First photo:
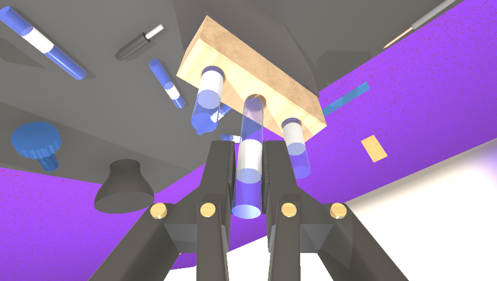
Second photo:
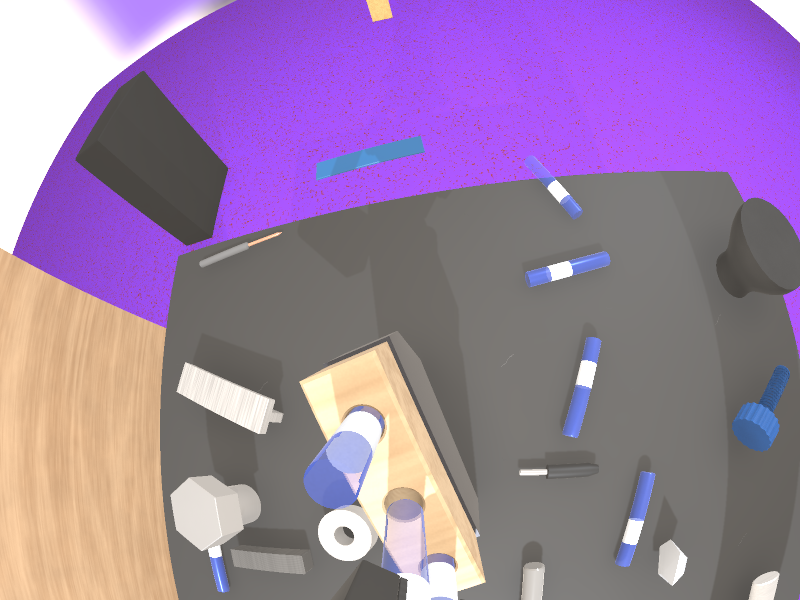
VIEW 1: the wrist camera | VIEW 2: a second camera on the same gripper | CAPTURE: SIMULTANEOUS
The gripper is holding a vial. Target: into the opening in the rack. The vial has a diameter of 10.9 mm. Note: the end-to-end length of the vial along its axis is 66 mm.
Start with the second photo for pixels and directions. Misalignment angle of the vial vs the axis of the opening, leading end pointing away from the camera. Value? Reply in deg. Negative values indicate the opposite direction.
-1
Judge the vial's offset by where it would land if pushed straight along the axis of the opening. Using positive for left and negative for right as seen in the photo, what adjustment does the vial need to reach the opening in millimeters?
+1 mm
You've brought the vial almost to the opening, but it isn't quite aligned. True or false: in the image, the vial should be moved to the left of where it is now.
True
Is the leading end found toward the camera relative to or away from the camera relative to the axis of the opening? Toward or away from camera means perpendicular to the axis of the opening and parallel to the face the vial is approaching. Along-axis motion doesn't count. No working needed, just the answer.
away
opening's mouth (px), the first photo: [255, 103]
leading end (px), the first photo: [253, 104]
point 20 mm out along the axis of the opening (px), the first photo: [256, 127]
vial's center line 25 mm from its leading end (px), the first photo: [251, 135]
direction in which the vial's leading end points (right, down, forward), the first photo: [0.06, -0.72, 0.70]
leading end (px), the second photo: [405, 512]
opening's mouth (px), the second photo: [403, 505]
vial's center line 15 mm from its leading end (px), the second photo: [404, 542]
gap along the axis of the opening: 2 mm
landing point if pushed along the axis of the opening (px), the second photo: [405, 508]
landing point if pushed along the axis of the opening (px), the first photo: [253, 102]
